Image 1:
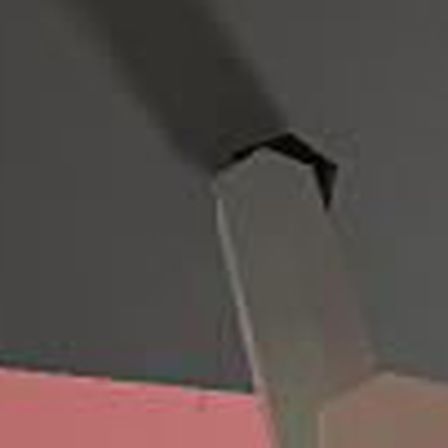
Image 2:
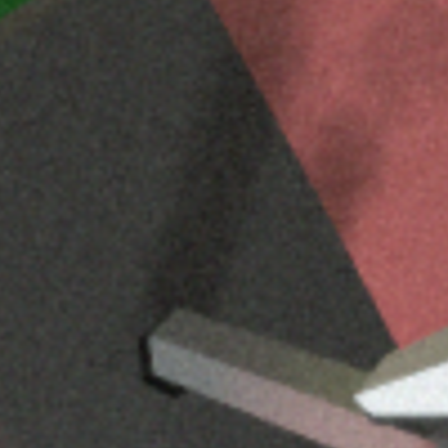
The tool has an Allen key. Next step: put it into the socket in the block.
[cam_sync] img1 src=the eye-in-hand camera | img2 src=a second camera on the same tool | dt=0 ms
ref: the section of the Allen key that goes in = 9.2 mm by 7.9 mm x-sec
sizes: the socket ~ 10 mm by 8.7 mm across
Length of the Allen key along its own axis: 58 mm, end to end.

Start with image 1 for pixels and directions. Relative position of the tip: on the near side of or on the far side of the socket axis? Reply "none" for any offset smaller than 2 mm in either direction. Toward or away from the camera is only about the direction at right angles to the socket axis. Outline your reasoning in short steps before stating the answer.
Image 1: tip at [263, 192], socket at [281, 185]
Image 2: tip at [178, 345], socket at [173, 357]
Let g be the gap along the axis, d the offset away from image 1's camera, and s the offset to the right in image 1
s ≈ -1.5 mm
In image 1 it looks 0.6 mm out along the axis: 0.49 g + 0.87 d + 0.01 s = 0.6
In image 2 it looks 0.4 mm out along the axis: 0.46 g - 0.57 d + 0.68 s = 0.4
Solving: g = 2.3 mm, d = -0.6 mm
=> none
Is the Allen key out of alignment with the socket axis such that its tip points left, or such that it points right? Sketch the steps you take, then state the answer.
Tip at [263, 192]
30 mm back along its center line: [327, 421]
If it were straight, that would be at [262, 414]
The difference has a component of 65.3 px right
At about 14.85 px/mm, that's 65.3 / 14.85 = 4.4 mm
Its rear end leans asin(4.4 / 30) = 8° that way, so its tip points left
=> Left
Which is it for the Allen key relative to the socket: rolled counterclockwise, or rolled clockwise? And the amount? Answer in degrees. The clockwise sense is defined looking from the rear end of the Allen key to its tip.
10 degrees counterclockwise
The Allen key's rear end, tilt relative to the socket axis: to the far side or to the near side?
Far side
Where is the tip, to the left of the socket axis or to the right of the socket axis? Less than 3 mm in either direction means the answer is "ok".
ok
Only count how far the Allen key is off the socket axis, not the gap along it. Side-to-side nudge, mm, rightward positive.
1.5 mm
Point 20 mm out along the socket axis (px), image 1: [283, 319]
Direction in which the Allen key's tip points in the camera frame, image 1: [-0.20, -0.48, 0.85]
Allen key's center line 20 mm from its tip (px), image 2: [277, 381]
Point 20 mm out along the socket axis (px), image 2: [260, 370]
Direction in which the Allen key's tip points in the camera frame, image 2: [-0.41, -0.22, 0.89]
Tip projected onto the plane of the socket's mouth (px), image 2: [169, 343]
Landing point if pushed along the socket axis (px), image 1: [263, 178]
